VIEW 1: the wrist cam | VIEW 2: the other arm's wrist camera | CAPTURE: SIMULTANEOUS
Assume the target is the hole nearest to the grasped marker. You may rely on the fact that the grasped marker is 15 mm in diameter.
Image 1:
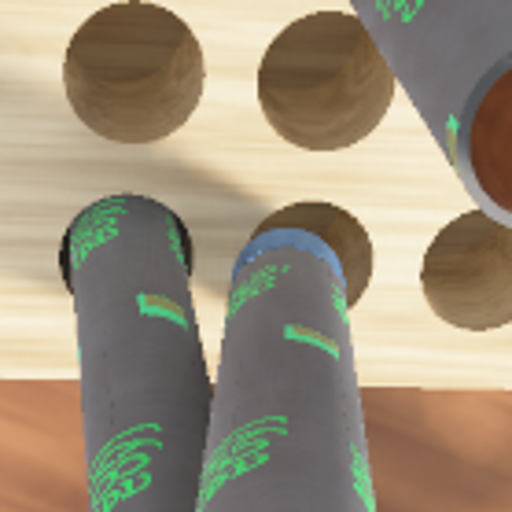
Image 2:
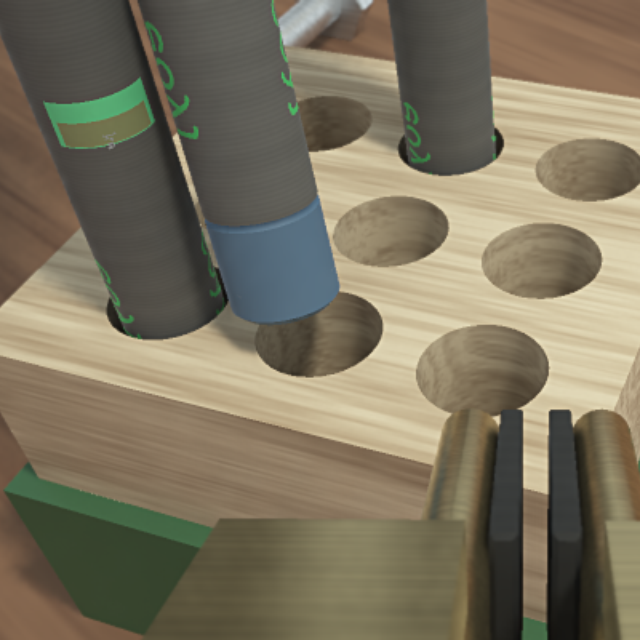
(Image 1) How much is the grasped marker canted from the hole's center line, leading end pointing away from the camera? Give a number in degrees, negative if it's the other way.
13
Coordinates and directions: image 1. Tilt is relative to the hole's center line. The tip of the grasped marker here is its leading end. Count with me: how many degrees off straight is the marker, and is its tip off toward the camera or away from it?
13 degrees, away from the camera.
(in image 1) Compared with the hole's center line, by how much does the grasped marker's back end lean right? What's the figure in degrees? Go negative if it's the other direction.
-4
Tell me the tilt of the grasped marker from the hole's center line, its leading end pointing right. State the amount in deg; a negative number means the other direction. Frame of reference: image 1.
4
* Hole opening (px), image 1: (308, 264)
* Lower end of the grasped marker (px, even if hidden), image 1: (287, 283)
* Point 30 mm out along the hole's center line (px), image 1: (342, 357)
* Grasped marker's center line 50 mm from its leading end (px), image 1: (286, 378)
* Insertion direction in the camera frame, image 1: [-0.11, -0.55, 0.83]
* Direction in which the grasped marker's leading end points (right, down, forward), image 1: [0.02, -0.38, 0.92]
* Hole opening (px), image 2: (319, 332)
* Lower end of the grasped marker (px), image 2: (287, 301)
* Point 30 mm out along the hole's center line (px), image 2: (274, 144)
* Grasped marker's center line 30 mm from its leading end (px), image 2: (228, 81)
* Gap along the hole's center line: 5 mm
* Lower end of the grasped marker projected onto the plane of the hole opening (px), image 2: (294, 330)
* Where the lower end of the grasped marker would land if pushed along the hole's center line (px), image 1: (282, 268)
